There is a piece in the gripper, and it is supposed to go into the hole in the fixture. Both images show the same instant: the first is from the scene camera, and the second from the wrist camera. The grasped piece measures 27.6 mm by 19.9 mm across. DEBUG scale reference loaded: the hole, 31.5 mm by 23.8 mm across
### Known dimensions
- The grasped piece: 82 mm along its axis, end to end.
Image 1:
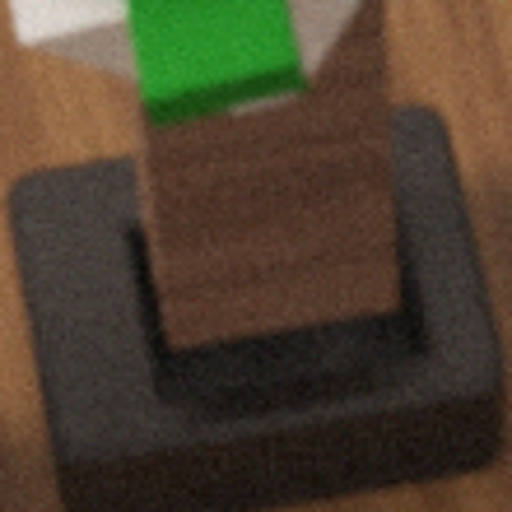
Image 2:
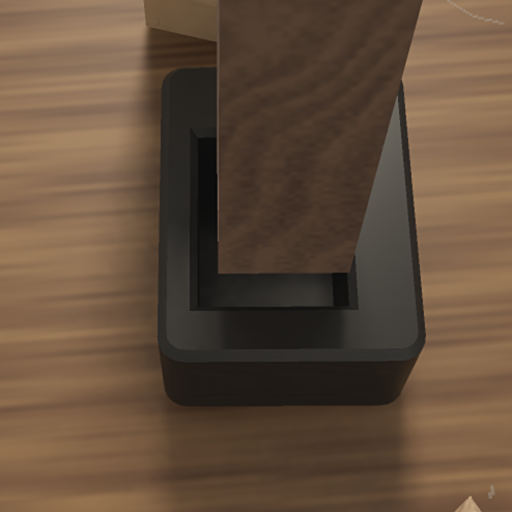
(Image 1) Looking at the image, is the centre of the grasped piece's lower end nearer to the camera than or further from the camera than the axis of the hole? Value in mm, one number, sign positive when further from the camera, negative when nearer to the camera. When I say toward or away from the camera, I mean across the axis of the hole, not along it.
+1

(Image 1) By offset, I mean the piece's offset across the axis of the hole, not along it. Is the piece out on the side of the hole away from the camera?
Yes

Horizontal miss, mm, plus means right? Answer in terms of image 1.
-1 mm

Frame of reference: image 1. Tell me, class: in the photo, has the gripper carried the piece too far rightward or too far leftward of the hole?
It has carried it too far leftward.
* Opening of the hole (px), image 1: (277, 288)
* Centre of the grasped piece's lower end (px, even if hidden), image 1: (269, 261)
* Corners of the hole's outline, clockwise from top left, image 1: (133, 228), (386, 182), (425, 349), (165, 396)
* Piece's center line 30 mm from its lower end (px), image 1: (258, 129)
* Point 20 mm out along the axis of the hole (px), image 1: (270, 203)
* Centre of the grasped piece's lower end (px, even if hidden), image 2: (280, 197)
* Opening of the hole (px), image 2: (271, 214)
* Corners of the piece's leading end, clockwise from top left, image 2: (222, 128), (334, 127), (342, 270), (223, 271)
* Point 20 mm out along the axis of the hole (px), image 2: (278, 143)
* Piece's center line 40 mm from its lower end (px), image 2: (300, 21)
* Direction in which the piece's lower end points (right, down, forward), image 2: [0.01, 0.37, 0.93]
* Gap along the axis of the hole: 4 mm
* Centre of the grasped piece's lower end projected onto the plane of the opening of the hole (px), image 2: (279, 211)
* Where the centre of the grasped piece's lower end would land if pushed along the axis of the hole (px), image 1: (271, 280)
